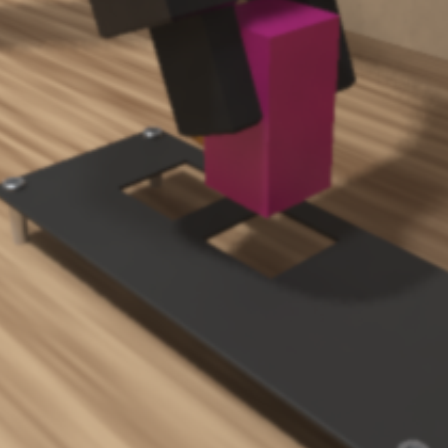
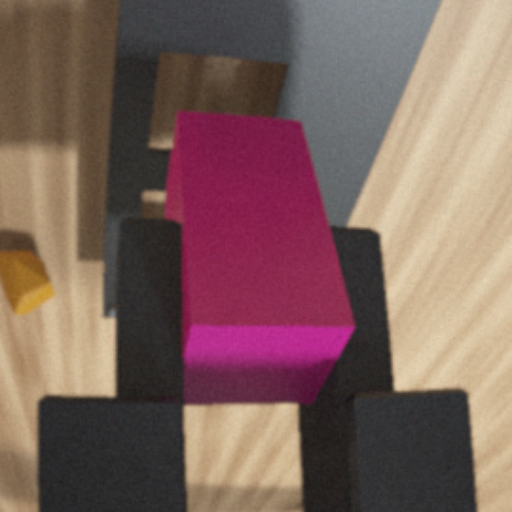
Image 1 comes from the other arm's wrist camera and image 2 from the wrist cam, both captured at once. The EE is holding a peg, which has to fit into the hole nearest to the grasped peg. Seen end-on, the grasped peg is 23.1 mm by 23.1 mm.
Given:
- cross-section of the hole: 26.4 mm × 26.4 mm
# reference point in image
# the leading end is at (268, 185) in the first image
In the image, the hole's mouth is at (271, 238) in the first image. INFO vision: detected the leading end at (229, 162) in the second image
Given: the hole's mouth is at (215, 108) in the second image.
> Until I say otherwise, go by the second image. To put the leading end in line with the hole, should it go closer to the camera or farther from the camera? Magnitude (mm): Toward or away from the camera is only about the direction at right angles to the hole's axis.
closer, 0.3 mm
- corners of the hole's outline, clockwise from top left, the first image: (202, 238), (271, 204), (340, 239), (270, 278)
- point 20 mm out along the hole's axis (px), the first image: (271, 173)
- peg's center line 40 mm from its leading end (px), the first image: (270, 39)
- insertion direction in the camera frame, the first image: [0.00, 0.90, 0.44]
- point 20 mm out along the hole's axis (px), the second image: (223, 173)
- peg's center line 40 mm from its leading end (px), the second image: (254, 335)
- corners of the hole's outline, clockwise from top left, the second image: (160, 52), (289, 63), (263, 158), (148, 151)
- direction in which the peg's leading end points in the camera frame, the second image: [-0.13, -0.76, 0.64]
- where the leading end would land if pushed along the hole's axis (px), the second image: (222, 109)
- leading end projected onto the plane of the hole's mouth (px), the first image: (267, 240)
